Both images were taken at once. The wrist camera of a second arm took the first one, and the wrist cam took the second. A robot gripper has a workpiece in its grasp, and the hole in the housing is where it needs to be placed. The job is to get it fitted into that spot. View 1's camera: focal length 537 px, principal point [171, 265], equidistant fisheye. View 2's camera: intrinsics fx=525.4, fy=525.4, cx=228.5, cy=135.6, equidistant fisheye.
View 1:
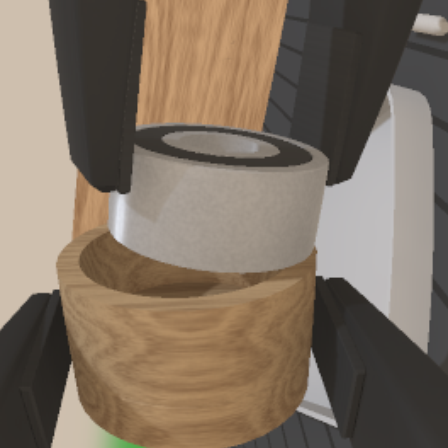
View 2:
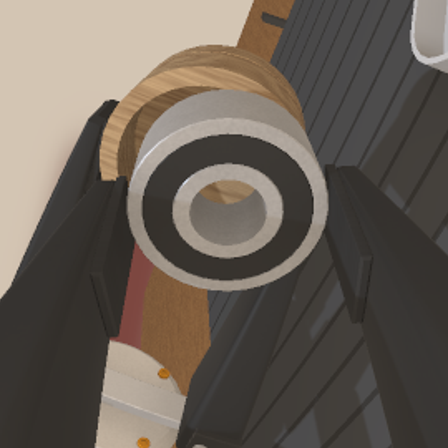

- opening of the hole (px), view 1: [185, 248]
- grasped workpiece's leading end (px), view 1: [211, 227]
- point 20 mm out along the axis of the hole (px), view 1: [180, 148]
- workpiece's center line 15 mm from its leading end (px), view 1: [219, 154]
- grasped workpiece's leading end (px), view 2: [226, 174]
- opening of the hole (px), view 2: [201, 172]
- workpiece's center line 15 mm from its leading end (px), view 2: [227, 208]
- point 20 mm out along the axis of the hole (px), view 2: [188, 210]
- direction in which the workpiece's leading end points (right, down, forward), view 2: [-0.03, -0.40, 0.92]
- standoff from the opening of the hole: 3 mm
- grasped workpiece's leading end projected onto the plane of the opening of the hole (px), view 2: [227, 169]
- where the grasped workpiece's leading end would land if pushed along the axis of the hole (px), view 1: [212, 241]
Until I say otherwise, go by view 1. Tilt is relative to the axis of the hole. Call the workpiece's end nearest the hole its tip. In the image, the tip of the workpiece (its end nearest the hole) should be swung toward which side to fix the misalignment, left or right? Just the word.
right
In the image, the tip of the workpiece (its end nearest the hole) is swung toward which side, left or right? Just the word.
left
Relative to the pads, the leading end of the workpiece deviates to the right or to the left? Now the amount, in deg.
0°
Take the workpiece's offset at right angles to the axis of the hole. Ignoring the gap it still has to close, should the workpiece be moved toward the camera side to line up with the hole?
Yes
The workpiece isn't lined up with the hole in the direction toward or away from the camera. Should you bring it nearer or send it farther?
Nearer
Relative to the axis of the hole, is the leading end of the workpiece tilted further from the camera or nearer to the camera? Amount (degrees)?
further, 1°
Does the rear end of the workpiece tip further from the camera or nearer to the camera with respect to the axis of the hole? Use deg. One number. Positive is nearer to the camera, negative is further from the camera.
1
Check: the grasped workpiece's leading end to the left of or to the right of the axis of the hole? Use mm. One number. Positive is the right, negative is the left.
5
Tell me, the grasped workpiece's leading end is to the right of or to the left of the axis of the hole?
right
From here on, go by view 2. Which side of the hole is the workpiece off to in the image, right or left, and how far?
Right, 6 mm
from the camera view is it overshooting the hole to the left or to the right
to the right
